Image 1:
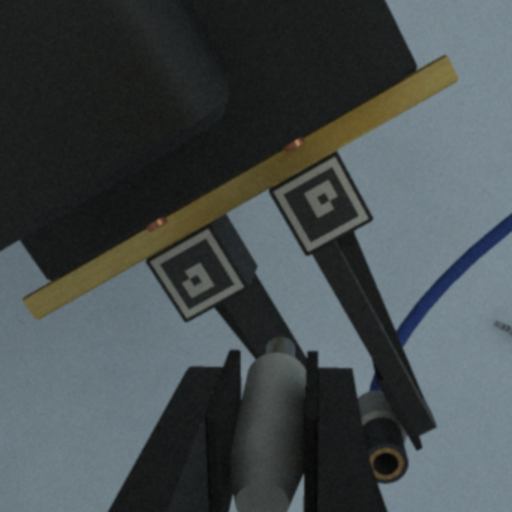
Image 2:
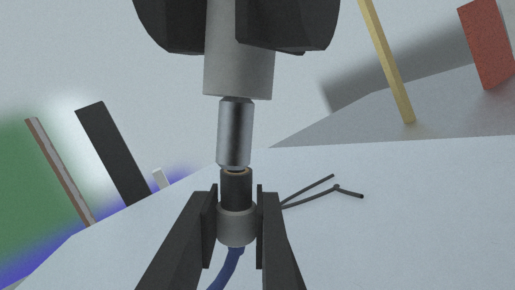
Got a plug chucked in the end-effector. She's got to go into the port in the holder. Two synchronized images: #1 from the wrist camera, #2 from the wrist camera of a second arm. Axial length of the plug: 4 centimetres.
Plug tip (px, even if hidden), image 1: (281, 347)
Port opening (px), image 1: (385, 463)
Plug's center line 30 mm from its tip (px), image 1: (268, 452)
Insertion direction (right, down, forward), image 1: [-0.01, -0.25, 0.97]
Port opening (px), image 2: (236, 170)
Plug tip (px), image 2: (232, 167)
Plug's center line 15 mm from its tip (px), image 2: (239, 70)
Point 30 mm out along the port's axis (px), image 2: (236, 73)
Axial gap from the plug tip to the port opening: 15 mm
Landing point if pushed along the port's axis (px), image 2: (233, 250)
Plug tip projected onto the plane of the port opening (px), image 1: (285, 320)
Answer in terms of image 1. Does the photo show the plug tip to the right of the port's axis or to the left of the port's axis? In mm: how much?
Left, 20 mm
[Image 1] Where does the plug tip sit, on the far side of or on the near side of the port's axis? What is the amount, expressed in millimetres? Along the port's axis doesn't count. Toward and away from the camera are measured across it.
Near side, 36 mm
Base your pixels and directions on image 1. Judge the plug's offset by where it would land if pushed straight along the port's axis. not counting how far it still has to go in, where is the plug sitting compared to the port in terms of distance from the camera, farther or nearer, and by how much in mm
nearer, 36 mm
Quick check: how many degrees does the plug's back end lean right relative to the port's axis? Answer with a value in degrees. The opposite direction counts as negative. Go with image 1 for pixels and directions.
-1
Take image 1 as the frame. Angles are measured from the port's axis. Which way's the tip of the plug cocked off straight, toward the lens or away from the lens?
Toward
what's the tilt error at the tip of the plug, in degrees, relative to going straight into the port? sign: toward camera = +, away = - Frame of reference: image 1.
+7°
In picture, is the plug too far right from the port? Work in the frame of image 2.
No
